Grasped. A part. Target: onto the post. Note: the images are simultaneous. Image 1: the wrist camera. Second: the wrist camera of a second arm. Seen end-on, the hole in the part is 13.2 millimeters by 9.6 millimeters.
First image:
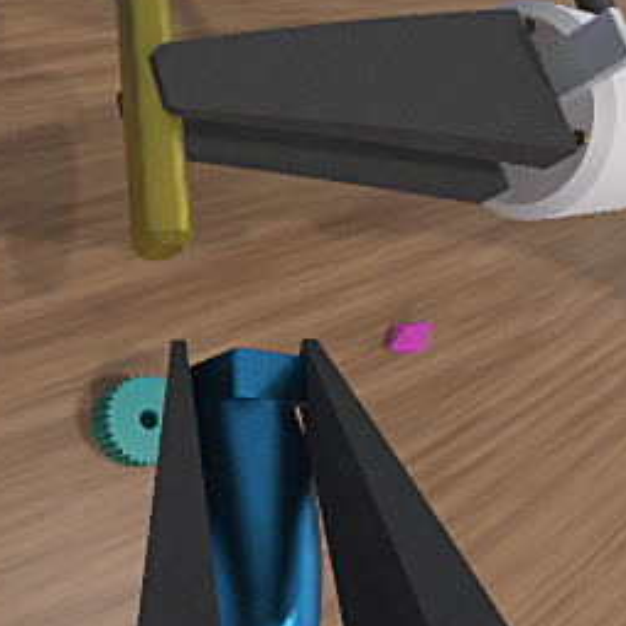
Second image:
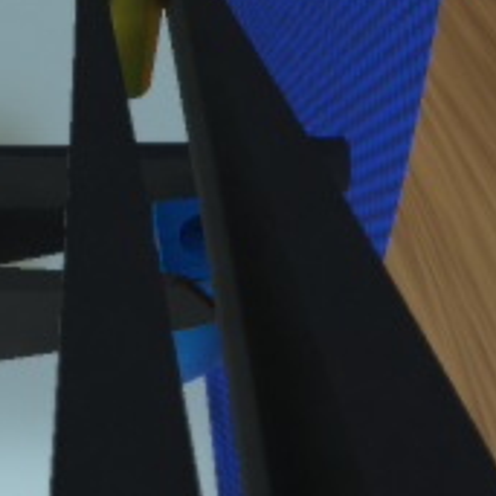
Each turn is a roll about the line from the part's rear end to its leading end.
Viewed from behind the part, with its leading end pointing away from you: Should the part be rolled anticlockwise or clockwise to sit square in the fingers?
anticlockwise

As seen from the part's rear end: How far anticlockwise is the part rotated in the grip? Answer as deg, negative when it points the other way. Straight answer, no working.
-27

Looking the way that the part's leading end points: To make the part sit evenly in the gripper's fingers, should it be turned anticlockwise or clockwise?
anticlockwise
